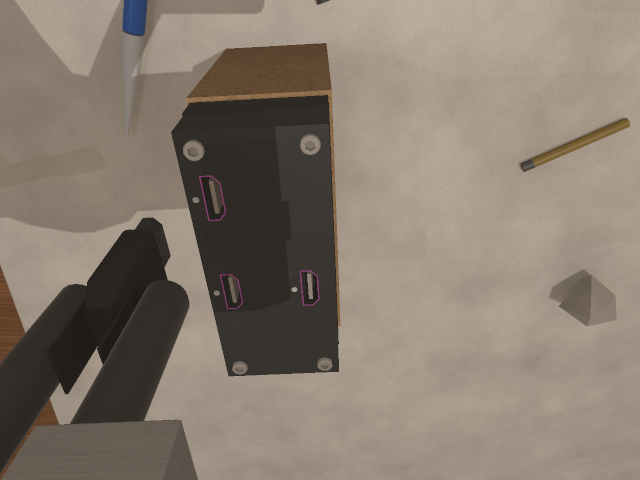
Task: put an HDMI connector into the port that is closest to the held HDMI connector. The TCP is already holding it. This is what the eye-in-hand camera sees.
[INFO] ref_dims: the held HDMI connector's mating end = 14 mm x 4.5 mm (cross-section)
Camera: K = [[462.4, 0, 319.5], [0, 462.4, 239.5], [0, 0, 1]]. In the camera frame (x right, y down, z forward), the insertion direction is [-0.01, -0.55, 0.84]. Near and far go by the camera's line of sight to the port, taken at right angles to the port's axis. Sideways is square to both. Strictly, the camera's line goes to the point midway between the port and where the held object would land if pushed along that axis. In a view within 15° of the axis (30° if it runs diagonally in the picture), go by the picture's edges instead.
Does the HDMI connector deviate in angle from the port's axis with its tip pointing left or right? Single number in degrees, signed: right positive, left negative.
+1.7

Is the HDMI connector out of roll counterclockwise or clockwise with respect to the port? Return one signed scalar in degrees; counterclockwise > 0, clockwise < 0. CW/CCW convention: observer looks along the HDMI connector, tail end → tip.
0.0

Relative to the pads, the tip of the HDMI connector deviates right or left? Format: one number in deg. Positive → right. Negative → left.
+1.9

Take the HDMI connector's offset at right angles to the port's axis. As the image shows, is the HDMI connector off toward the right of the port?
No

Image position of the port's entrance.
[213, 198]

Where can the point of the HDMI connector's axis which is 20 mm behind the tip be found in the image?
[130, 288]

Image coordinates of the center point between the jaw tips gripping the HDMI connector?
[127, 298]

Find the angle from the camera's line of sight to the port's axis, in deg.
30.3

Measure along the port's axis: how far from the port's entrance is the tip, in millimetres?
23.5 mm

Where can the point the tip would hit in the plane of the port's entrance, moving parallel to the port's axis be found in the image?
[180, 198]

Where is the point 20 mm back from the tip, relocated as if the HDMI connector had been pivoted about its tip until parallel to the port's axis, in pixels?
[133, 288]
